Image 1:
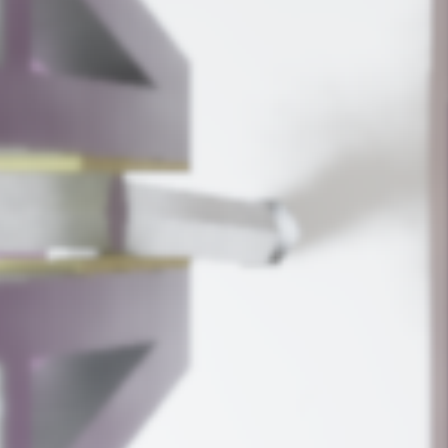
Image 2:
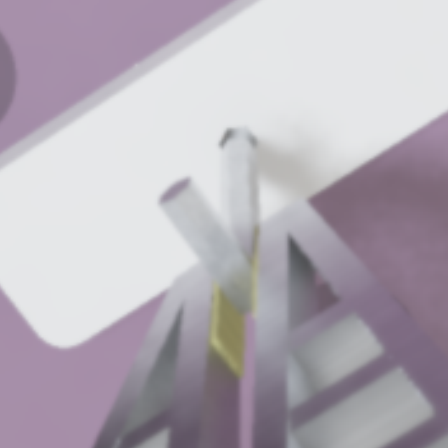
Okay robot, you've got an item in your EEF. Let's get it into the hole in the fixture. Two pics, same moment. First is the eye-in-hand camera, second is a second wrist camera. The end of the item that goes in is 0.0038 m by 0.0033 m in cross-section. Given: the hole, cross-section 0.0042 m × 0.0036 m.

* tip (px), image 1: (248, 233)
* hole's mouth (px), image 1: (260, 232)
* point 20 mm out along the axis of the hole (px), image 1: (155, 232)
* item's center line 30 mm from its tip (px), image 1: (75, 212)
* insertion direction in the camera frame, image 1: [0.14, 0.01, 0.99]
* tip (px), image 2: (238, 153)
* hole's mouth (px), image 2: (238, 144)
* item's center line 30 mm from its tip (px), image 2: (243, 283)
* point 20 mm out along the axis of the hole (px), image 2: (236, 226)
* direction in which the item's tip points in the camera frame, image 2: [-0.04, -0.23, 0.97]
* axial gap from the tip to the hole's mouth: 3 mm
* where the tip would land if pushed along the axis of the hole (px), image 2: (238, 144)
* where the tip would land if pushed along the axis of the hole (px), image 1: (260, 233)
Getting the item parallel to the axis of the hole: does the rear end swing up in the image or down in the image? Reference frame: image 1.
down
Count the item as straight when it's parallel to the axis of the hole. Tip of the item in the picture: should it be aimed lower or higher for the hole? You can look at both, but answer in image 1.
higher
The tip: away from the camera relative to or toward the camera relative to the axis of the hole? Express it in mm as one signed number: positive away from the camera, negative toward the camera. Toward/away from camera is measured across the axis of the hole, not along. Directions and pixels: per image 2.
0
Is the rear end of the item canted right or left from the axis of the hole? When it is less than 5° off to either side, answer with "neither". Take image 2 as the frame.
neither
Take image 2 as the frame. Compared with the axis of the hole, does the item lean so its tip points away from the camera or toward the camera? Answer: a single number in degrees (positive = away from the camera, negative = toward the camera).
+1
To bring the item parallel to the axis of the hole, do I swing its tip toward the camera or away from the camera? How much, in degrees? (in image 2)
toward, 1°
